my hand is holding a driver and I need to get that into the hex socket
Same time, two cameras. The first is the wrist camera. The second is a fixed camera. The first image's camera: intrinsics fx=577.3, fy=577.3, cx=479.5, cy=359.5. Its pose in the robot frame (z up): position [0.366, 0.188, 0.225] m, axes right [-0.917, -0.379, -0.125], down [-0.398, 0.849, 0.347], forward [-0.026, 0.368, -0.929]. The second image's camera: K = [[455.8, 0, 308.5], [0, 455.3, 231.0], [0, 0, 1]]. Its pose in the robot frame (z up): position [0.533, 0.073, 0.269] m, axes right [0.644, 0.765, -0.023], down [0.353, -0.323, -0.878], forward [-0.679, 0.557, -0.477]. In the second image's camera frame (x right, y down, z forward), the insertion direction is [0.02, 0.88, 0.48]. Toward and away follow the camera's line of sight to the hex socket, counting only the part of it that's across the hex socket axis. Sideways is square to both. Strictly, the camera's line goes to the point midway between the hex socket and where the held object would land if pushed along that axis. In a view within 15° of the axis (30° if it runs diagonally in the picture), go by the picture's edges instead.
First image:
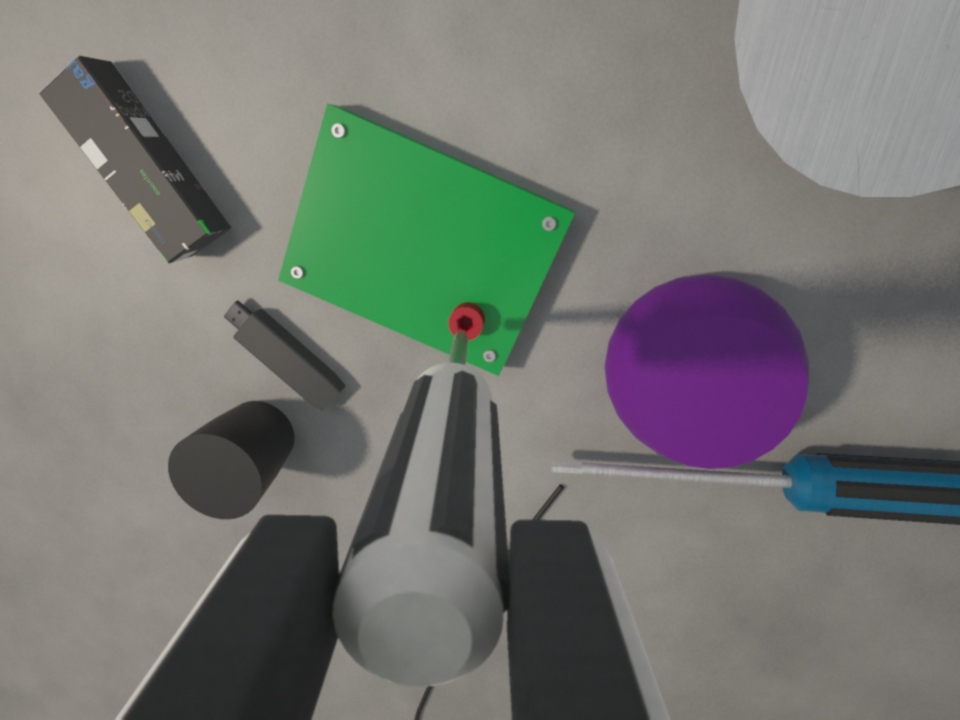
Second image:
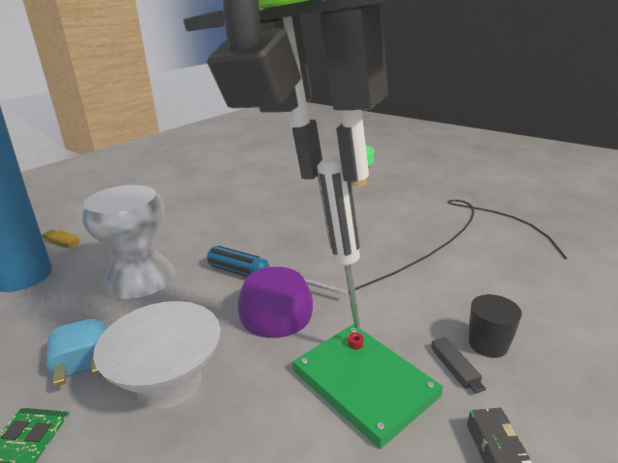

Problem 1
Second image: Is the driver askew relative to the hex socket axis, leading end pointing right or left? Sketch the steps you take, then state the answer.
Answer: Leading end at (357, 326)
50 mm back along its center line: (347, 264)
If it were straight, that would be at (359, 262)
The difference has a component of 11.7 px left
At about 1.64 px/mm, that's 11.7 / 1.64 = 7.1 mm
Its back end leans asin(7.1 / 50) = 8° that way, so its leading end points right
Answer: Right
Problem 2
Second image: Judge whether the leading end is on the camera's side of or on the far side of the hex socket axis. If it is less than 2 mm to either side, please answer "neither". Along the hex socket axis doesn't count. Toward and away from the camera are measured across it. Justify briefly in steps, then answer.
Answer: The second image: leading end at (357, 326), hex socket at (356, 337)
The first image: leading end at (460, 337), hex socket at (465, 324)
Let g be the gap along the axis, d the offset away from the second image's camera, and s the offset to the right in the second image
s ≈ 0.5 mm
In the second image it looks 7.4 mm out along the axis: 0.75 g + 0.66 d = 7.4
In the first image it looks 0.6 mm across the axis (right is positive): 0.73 d - 0.68 s = 0.6
Solving: g = 8.7 mm, d = 1.3 mm
Answer: neither
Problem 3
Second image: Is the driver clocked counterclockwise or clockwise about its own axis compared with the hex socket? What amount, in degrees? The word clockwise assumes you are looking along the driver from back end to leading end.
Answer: 22° counterclockwise
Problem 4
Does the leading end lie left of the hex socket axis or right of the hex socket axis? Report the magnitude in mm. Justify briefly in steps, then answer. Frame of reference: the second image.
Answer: Leading end at (357, 326), hex socket at (356, 337)
Gap along the axis ≈ 8.8 mm
Pushed straight in, it lands at (356, 336)
Its miss has a component of 0.7 px right
Scale that way ≈ 1.49 px/mm
Offset = 0.7 / 1.49 = 0.5 mm
Answer: 0.5 mm right
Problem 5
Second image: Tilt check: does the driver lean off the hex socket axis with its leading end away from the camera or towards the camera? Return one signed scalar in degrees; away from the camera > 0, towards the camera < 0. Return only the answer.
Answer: 2
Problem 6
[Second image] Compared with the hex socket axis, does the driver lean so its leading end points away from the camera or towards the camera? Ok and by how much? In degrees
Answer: 2° away
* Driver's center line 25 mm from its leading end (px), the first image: (457, 360)
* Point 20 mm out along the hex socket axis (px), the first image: (454, 345)
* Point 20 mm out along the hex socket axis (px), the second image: (356, 314)
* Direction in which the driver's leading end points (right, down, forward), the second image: [0.17, 0.86, 0.49]
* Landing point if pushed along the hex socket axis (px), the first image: (465, 328)
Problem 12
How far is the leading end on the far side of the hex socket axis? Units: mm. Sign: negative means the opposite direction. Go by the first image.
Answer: 1.2
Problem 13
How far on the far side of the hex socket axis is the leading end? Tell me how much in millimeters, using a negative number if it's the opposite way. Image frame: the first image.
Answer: 1.2
